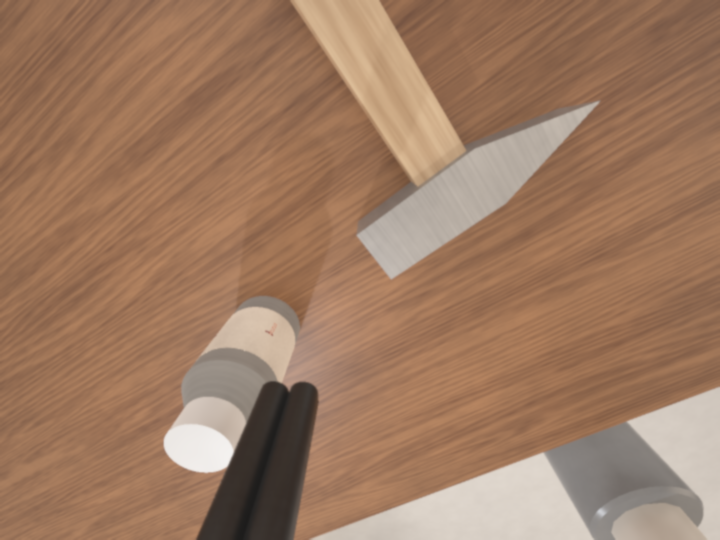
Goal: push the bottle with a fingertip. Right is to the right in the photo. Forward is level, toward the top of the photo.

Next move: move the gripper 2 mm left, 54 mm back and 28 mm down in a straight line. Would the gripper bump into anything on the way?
No
